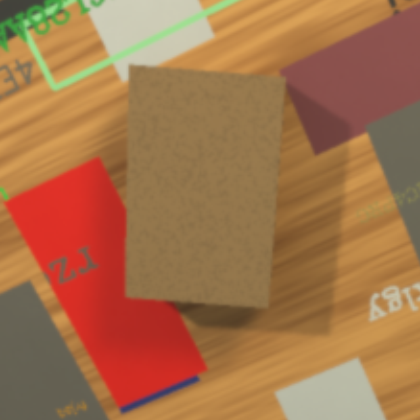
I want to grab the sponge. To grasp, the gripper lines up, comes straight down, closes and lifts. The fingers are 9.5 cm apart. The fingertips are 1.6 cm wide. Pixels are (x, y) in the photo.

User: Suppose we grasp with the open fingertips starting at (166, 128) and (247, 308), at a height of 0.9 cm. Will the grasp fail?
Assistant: Yes.
